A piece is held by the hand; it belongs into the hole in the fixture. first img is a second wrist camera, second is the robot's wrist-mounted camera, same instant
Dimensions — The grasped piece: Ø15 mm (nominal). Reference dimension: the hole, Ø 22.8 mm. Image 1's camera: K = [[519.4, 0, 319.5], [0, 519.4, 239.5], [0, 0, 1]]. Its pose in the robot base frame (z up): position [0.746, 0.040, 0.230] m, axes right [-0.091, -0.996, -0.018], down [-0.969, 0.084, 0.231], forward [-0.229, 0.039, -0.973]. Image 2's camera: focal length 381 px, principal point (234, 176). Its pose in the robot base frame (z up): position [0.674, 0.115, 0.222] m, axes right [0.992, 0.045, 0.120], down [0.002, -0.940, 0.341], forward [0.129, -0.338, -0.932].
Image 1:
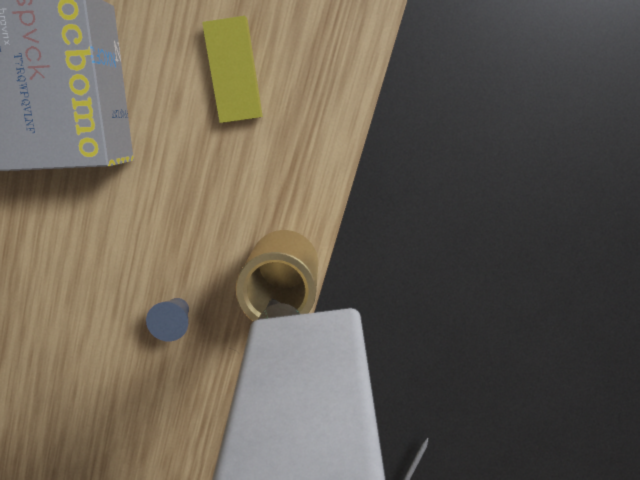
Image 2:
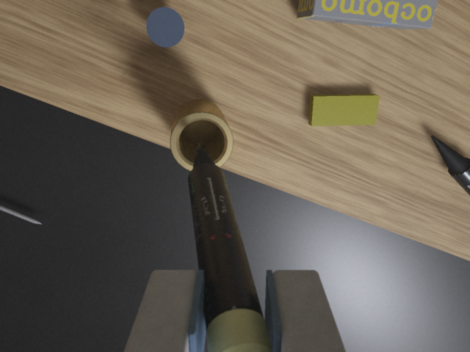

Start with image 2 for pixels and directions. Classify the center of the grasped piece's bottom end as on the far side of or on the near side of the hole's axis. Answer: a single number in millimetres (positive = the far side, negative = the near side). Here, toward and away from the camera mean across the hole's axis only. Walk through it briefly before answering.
Image 2: leading end at (199, 144), hole at (202, 143)
Image 1: leading end at (271, 300), hole at (275, 291)
Let g be the gap along the axis, d the offset away from image 2's camera, and s the offset to the right in image 2
s ≈ -1.3 mm
In image 2 it looks 0.4 mm out along the axis: 0.26 g + 0.96 d + 0.01 s = 0.4
In image 1 it looks 3.6 mm out along the axis: 0.34 g - 0.49 d - 0.8 s = 3.6
Solving: g = 5.9 mm, d = -1.2 mm
So: -1.2
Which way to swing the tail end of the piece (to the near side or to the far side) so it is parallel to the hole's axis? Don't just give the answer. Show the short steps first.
If it were straight, the piece would be seen about 15° from end-on
It's seen about 27° from end-on
Its tail end leans 27 - 15 = 12° to the far side, so its leading end points to the near side
So: Near side
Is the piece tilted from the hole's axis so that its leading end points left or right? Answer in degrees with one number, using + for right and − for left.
-2
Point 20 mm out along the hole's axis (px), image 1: (269, 310)
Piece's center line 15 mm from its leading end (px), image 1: (275, 311)
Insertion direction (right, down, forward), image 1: [0.02, -0.23, 0.97]
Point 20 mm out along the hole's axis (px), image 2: (203, 155)
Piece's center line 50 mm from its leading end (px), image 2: (211, 206)
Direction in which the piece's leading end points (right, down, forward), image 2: [-0.17, -0.52, 0.84]
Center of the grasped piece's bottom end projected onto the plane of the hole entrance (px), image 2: (199, 141)
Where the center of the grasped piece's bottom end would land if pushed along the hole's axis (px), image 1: (273, 295)
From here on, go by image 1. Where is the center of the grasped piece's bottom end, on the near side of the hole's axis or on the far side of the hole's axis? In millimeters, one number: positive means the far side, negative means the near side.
1.7
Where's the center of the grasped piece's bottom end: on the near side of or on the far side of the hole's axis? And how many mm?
Far side, 1.7 mm
